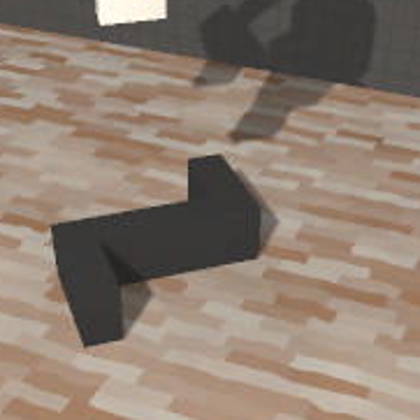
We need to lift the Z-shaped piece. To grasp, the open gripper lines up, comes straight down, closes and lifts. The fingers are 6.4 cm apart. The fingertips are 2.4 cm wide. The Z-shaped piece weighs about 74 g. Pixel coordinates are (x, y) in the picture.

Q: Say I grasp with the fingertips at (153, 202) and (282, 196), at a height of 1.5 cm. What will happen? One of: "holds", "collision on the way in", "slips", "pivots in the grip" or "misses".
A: holds
